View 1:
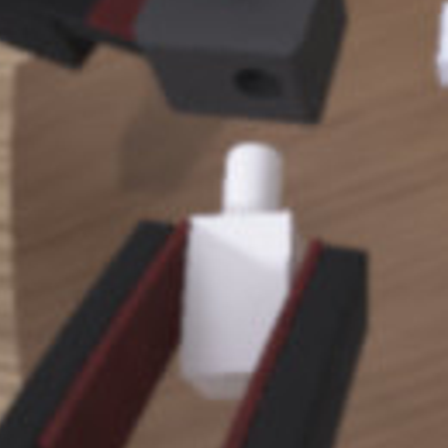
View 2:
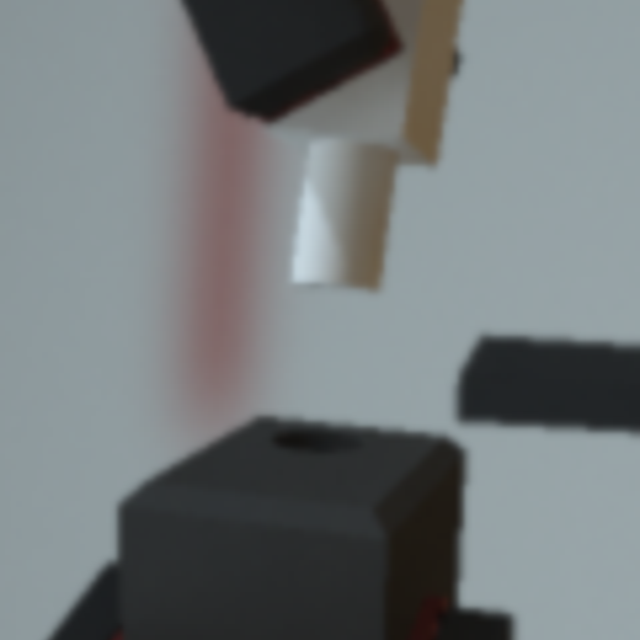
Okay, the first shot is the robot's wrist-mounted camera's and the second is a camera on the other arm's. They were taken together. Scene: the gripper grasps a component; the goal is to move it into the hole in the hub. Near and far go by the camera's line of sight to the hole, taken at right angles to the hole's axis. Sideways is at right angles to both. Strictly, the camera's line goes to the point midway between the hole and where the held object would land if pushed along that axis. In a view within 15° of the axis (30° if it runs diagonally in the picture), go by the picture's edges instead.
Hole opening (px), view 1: (257, 85)
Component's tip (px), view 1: (255, 158)
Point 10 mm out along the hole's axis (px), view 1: (239, 144)
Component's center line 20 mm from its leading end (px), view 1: (247, 296)
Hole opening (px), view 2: (319, 439)
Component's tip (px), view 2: (335, 287)
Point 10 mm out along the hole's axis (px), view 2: (324, 317)
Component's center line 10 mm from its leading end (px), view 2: (352, 166)
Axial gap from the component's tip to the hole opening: 12 mm
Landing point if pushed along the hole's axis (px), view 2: (328, 432)
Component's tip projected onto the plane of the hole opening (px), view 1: (276, 86)
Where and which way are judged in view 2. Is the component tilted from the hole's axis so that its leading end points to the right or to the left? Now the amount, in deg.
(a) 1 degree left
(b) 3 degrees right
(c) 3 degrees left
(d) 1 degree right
c
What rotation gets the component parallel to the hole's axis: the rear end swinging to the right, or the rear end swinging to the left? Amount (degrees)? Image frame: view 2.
Left, 3 degrees
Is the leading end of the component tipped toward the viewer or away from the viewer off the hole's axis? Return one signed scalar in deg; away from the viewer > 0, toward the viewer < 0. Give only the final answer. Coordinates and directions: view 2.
-10
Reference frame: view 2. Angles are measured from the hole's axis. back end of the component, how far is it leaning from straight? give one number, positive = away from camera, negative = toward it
+10°
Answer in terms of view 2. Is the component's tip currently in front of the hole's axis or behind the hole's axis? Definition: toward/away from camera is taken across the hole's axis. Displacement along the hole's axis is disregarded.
Behind
